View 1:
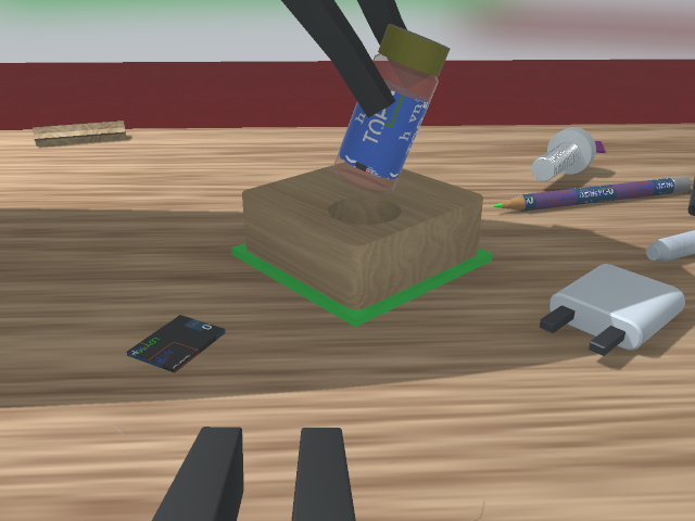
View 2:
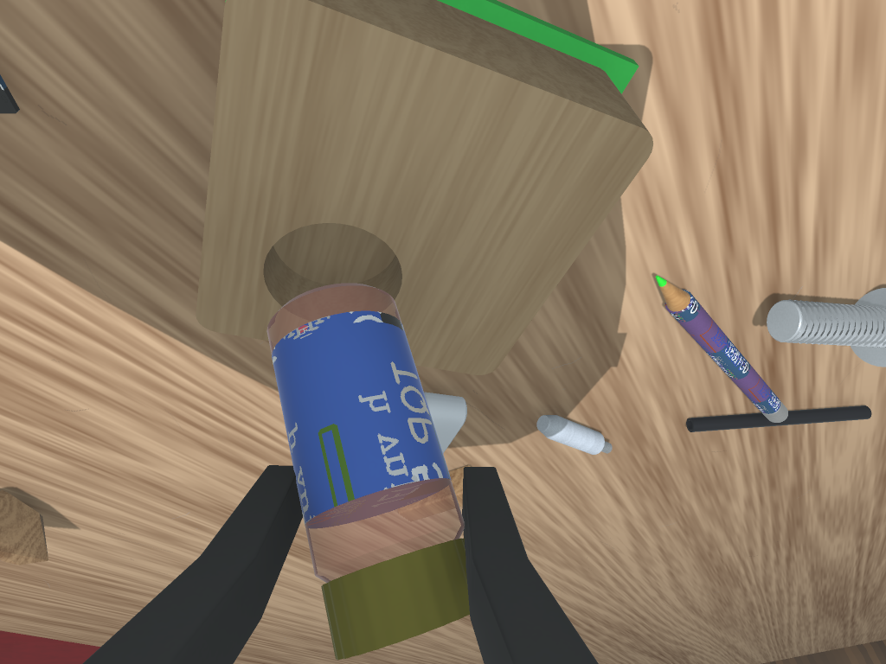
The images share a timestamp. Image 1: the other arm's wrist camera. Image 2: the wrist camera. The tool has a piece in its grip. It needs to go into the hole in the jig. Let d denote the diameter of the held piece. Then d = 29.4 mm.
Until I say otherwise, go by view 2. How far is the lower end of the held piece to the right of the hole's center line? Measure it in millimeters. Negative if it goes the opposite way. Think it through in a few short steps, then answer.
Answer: Leading end at (331, 313), hole at (334, 278)
Gap along the axis ≈ 13.8 mm
Pushed straight in, it lands at (333, 273)
Its miss has a component of 0.8 px to the left
Scale that way ≈ 4.12 px/mm
Offset = 0.8 / 4.12 = 0.2 mm
So: -0.2
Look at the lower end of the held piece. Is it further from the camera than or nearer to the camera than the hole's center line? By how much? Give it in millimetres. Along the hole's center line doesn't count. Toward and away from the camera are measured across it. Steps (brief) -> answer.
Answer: View 2: leading end at (331, 313), hole at (334, 278)
View 1: leading end at (362, 181), hole at (364, 210)
Let g be the gap along the axis, d the offset away from view 2's camera, and s the offset to the right in view 2
s ≈ -0.2 mm
In view 2 it looks 8.1 mm out along the axis: 0.67 g + 0.74 d = 8.1
In view 1 it looks 13.1 mm out along the axis: 0.93 g - 0.22 d + 0.31 s = 13.1
Solving: g = 13.8 mm, d = -1.5 mm
So: nearer, 1.5 mm
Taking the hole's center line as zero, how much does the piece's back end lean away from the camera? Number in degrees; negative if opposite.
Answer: 15
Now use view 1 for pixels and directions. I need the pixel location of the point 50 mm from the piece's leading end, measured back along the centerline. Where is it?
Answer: (404, 75)
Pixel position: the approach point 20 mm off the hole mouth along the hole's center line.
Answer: (365, 168)
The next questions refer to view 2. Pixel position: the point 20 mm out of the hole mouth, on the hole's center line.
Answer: (331, 338)
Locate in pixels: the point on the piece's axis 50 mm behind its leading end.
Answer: (388, 535)
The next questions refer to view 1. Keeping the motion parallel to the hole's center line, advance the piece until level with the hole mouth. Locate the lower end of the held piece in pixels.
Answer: (361, 209)
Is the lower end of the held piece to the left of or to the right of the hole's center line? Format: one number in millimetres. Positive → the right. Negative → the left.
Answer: -1.4
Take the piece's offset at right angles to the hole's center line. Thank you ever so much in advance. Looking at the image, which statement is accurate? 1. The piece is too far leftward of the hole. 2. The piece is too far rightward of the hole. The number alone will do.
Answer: 1
